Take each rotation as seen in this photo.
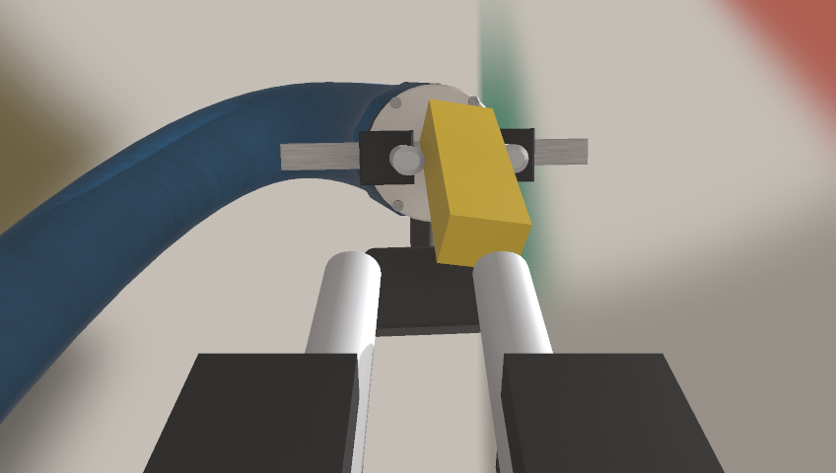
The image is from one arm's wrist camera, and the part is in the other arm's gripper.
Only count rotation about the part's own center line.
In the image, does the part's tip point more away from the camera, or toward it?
toward

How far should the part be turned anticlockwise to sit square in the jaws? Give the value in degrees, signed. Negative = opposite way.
10
